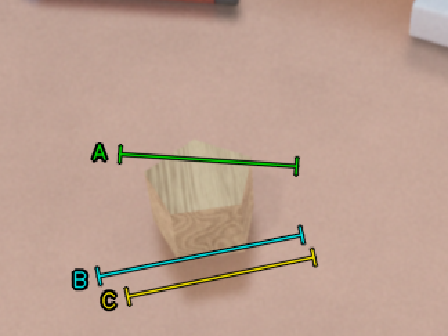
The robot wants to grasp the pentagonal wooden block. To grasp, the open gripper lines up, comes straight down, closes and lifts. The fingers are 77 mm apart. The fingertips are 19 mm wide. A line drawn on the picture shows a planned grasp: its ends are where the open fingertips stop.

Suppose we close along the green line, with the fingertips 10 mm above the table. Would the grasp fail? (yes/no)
yes
